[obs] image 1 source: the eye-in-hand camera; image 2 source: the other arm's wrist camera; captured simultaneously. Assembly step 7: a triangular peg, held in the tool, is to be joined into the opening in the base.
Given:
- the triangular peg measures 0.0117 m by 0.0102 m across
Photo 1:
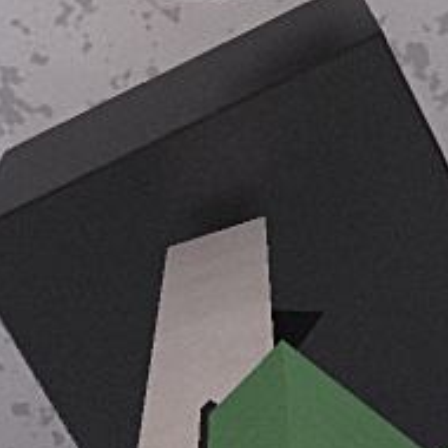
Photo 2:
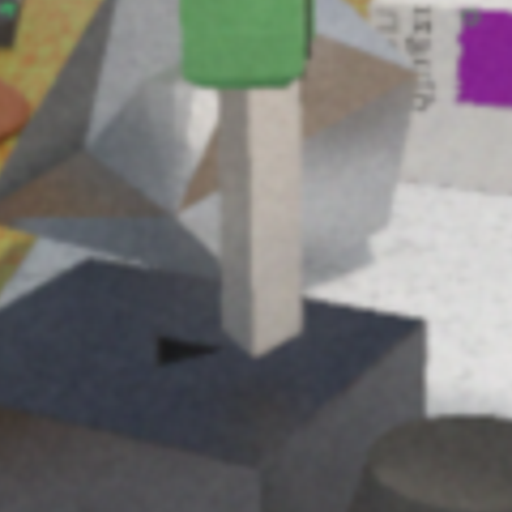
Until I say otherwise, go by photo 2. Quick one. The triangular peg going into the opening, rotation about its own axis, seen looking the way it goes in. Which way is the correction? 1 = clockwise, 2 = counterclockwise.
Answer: 1
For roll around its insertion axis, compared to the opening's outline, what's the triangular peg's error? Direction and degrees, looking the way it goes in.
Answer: Counterclockwise 22°
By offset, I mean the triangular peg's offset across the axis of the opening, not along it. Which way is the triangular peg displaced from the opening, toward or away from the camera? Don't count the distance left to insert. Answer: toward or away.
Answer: toward
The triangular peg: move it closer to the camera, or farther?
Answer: Farther
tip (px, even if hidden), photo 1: [226, 256]
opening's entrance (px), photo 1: [272, 338]
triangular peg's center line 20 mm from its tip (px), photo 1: [223, 357]
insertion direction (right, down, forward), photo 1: [0.00, -0.19, 0.98]
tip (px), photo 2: [258, 341]
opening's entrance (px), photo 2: [180, 349]
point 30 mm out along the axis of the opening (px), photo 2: [174, 161]
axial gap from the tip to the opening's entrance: 4.4 mm
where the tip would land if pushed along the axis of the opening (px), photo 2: [259, 369]
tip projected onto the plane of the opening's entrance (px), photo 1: [226, 238]
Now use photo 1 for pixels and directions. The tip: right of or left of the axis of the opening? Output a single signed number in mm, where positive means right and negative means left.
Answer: -5.2
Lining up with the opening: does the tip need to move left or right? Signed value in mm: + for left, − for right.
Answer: -5.2
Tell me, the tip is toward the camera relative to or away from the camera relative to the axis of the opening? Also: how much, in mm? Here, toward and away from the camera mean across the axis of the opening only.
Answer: toward, 13.2 mm
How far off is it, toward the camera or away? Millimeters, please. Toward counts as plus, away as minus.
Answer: +13.2 mm
